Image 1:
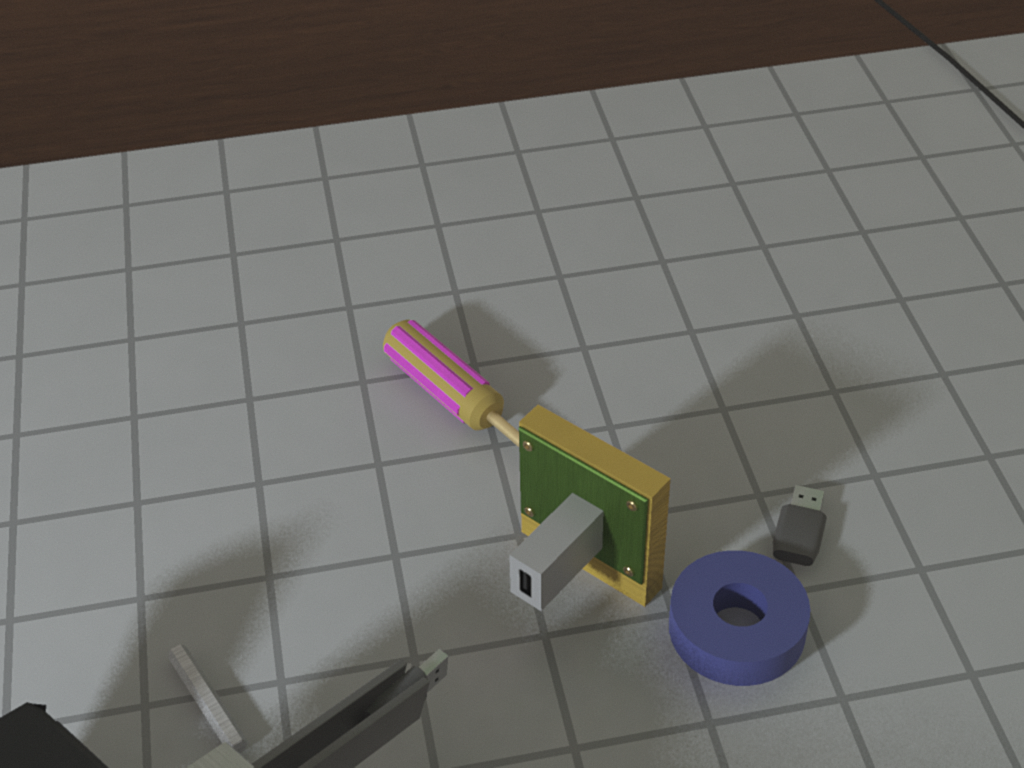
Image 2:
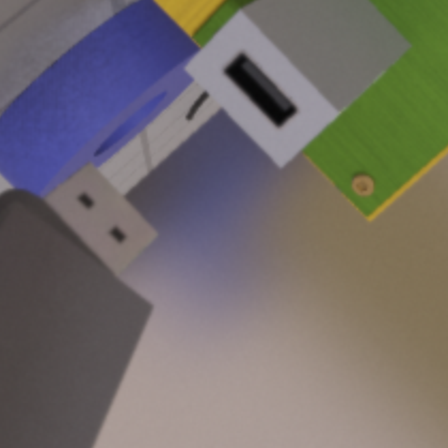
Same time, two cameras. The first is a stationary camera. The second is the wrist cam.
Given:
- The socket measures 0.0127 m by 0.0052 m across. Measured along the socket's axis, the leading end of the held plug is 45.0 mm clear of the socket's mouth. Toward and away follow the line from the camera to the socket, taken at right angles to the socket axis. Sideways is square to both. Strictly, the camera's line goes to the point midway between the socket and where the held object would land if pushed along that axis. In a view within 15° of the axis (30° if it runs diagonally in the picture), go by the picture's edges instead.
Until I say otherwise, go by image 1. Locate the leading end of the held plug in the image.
(443, 661)
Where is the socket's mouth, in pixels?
(525, 583)
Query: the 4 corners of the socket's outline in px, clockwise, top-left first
(519, 569), (530, 576), (531, 597), (520, 590)
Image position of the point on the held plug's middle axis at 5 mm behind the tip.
(433, 670)
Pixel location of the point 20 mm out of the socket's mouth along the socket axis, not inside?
(490, 618)
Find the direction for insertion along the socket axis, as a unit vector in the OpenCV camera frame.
[0.63, -0.56, 0.54]
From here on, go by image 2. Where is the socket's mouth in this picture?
(260, 90)
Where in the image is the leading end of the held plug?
(113, 206)
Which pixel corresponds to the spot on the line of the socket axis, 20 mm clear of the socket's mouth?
(201, 134)
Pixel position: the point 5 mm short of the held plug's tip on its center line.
(92, 225)
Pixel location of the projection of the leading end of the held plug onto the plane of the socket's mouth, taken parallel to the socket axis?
(267, 90)
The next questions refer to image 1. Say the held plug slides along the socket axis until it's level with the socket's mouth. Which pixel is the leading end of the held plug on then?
(523, 580)
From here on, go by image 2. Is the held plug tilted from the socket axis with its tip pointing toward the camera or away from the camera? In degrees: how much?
Away, 2°
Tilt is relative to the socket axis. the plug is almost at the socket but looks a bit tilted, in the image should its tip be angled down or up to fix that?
its tip should be angled down.
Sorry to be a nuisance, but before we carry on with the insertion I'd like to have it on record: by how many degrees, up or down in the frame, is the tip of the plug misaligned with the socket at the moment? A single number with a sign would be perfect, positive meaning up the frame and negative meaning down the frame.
+3°
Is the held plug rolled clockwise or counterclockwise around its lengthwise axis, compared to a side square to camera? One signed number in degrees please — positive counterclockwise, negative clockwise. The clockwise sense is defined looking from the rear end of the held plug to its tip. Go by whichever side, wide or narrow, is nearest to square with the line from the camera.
-2
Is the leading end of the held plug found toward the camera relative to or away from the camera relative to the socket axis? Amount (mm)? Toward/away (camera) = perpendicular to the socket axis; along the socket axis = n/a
Toward, 1.0 mm
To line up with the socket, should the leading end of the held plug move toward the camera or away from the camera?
Away
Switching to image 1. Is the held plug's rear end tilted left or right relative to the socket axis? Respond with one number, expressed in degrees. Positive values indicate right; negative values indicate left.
-3
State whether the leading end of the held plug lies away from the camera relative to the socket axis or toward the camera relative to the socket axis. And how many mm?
Toward, 0.3 mm
